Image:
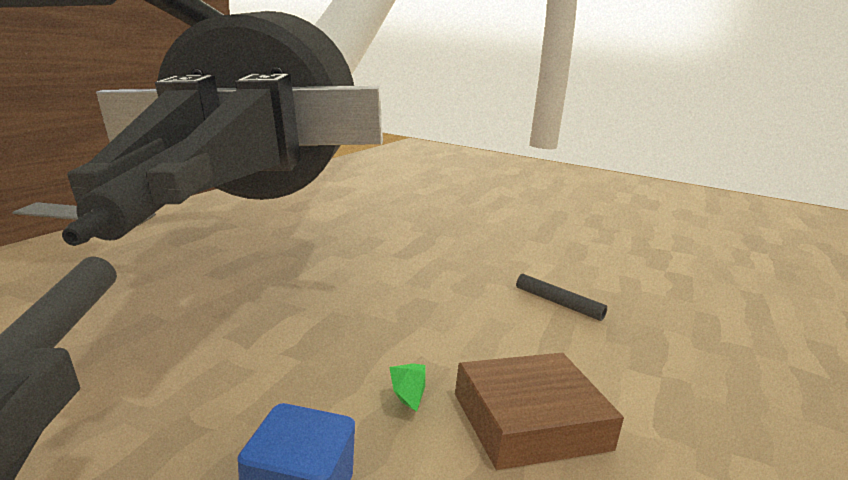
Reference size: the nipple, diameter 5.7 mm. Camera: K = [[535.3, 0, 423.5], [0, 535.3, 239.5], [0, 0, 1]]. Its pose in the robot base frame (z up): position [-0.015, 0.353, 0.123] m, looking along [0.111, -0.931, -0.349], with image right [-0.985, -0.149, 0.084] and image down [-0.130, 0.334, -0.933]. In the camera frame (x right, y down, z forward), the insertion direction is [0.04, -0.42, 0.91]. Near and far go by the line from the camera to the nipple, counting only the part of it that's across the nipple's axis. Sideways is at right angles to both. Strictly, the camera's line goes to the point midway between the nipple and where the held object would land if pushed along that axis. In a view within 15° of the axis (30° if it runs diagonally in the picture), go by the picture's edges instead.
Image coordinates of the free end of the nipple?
(71, 237)
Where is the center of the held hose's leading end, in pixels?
(98, 271)
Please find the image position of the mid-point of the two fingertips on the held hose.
(5, 370)
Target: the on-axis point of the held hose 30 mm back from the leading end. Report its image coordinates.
(15, 353)
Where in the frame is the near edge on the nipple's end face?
(77, 232)
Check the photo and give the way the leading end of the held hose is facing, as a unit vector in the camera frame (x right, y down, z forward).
[-0.02, -0.46, 0.89]
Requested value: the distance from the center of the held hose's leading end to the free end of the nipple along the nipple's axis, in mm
1.7 mm
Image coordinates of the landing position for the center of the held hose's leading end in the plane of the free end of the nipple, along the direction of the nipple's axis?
(102, 268)
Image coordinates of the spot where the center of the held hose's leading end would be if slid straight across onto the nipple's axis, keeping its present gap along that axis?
(66, 240)
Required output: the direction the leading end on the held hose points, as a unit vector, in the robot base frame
[0.18, -0.98, 0.11]
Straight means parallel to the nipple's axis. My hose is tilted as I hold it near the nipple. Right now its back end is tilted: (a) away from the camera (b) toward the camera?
b
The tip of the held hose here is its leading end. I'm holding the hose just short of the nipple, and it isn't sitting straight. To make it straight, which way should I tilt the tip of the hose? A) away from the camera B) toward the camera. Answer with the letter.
B
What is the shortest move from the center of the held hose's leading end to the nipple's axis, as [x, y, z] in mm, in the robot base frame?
[6.0, 1.3, 7.6]
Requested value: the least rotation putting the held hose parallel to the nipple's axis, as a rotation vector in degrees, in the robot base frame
[2, 0, -4]
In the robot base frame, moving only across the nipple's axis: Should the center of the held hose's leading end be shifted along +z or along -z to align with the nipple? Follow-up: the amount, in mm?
+z, 7.6 mm
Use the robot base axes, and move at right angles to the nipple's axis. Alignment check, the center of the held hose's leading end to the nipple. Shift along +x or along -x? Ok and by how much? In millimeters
+x, 6.0 mm
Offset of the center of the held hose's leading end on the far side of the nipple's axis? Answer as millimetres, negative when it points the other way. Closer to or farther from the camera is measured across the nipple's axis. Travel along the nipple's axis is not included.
-0.1
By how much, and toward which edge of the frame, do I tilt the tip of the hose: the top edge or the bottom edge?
4° toward the bottom edge
